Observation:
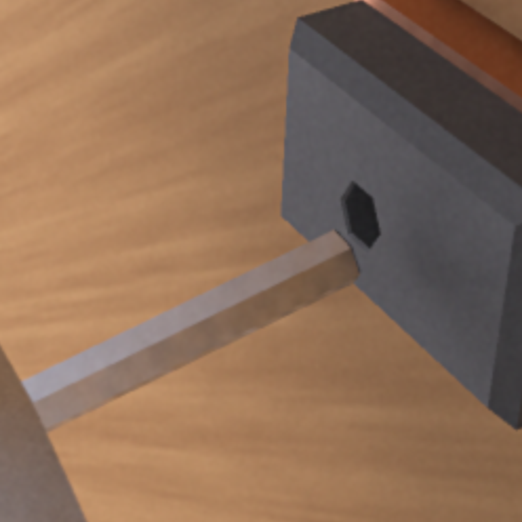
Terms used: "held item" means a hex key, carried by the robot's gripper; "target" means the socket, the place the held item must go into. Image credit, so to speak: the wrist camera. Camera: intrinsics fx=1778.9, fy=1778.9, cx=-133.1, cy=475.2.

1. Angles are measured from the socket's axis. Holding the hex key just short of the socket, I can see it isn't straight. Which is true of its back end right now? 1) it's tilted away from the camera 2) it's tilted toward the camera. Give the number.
1
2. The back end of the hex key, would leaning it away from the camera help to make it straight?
No
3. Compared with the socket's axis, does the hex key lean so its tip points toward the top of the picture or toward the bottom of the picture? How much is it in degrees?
Up, 8 degrees
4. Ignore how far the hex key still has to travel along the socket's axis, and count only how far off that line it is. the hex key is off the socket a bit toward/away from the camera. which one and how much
toward, 3.1 mm
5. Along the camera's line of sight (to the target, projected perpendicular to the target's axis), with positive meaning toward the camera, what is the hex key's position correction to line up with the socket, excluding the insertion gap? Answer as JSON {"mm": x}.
{"mm": -3.1}
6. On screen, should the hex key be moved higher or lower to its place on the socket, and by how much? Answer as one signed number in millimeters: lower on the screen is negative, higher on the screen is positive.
+2.6 mm
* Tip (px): (346, 255)
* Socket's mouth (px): (360, 216)
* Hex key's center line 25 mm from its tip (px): (58, 395)
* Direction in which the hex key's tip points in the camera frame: [0.90, -0.44, 0.07]
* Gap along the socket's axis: 3.7 mm
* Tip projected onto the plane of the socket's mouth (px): (388, 242)
